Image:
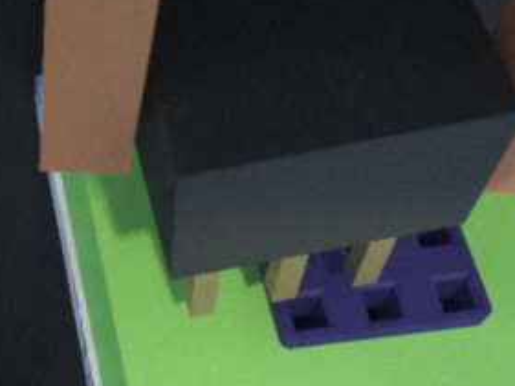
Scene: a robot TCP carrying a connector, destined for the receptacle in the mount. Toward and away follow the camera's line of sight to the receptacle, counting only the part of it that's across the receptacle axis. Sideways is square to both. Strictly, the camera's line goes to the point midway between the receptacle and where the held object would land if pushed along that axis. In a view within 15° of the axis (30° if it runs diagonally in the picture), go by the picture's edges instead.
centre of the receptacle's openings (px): [372, 268]
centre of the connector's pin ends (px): [268, 255]
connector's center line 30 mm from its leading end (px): [303, 118]
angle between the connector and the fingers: 7°
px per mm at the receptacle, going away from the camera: 5.2
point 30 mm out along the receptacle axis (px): [457, 140]
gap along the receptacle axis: 5.9 mm
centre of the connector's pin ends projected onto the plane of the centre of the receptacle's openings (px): [259, 276]
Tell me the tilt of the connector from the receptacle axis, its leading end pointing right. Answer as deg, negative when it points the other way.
+6
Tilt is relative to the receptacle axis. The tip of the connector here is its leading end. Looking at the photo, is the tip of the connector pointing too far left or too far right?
It's pointing too far right.
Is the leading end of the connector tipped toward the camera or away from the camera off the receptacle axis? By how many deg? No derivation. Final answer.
away, 4°
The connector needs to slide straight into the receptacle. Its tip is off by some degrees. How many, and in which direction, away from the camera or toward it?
4 degrees, away from the camera.
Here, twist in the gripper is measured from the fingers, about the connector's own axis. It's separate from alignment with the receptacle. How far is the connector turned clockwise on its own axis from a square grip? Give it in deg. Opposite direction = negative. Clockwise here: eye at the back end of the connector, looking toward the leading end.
-11
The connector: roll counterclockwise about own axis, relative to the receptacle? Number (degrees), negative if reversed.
+1
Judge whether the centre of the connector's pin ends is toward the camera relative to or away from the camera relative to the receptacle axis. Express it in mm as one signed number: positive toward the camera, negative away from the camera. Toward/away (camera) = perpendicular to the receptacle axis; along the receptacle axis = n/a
+10.9
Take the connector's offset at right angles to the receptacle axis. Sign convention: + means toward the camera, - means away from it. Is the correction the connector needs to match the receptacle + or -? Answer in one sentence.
The correction is -.
